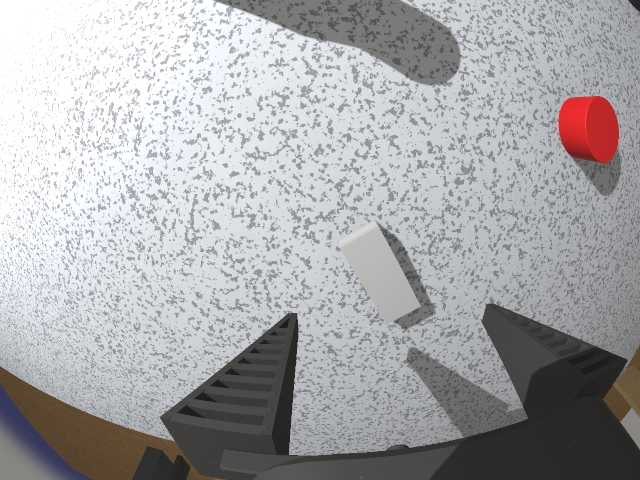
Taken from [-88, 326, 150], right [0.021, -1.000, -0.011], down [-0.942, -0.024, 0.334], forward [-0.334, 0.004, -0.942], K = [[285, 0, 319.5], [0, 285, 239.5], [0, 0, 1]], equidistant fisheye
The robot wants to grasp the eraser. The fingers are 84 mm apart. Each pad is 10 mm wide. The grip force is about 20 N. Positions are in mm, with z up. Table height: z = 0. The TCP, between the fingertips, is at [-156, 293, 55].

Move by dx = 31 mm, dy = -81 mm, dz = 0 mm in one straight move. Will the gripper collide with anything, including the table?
No.

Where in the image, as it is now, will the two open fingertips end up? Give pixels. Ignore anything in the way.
[494, 256] and [603, 250]

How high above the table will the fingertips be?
55 mm

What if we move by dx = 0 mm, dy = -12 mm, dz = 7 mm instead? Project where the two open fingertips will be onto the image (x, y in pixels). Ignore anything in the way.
[328, 333] and [511, 318]

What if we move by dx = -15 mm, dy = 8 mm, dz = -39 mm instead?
[289, 304] and [435, 300]

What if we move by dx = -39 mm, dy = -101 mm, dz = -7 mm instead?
[480, 366] and [574, 342]

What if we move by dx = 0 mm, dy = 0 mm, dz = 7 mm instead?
[296, 333] and [490, 321]
